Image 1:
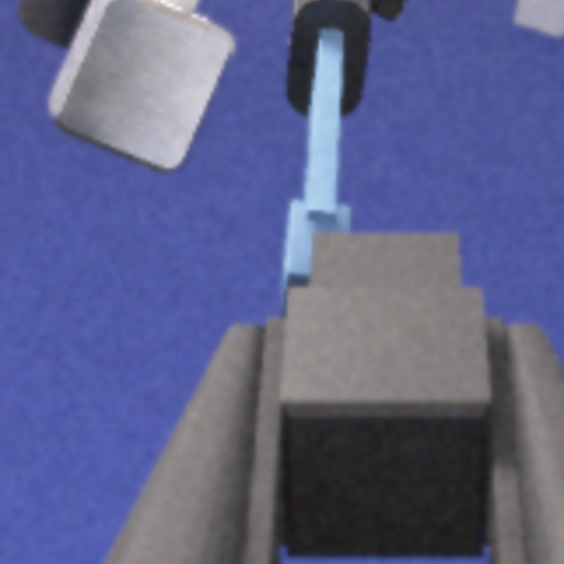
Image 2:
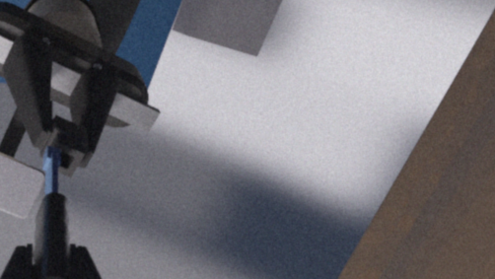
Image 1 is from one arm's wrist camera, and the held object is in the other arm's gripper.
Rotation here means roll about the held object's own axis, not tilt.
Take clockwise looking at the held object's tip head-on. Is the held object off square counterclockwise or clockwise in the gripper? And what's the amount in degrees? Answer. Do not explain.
18° counterclockwise

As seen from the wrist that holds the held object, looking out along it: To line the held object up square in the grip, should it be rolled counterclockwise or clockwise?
Counterclockwise

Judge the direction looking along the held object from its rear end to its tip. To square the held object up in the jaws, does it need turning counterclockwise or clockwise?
Counterclockwise
